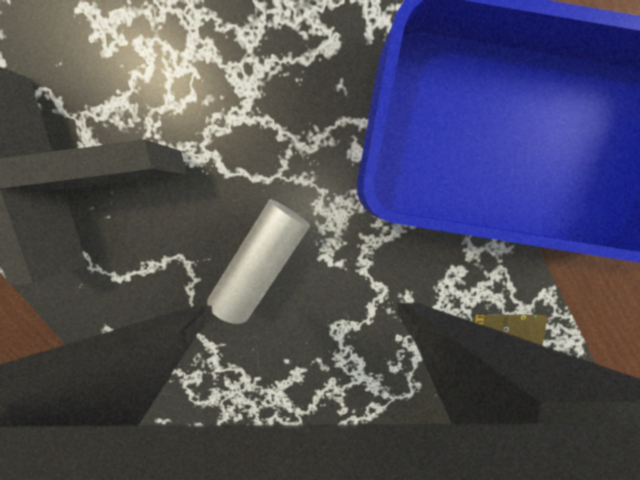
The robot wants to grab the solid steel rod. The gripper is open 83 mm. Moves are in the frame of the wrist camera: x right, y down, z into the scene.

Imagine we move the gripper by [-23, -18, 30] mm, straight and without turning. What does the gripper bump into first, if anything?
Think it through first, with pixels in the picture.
Path of the gripper's tip: [304, 309] to [268, 263]
Height above the table: 67 mm to 35 mm
Nothing is in the way.
Answer: Nothing

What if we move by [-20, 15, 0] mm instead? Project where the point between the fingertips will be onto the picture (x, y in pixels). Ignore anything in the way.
[259, 342]

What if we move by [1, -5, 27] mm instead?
[309, 285]

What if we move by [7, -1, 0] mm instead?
[319, 306]

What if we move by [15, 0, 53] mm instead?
[331, 286]
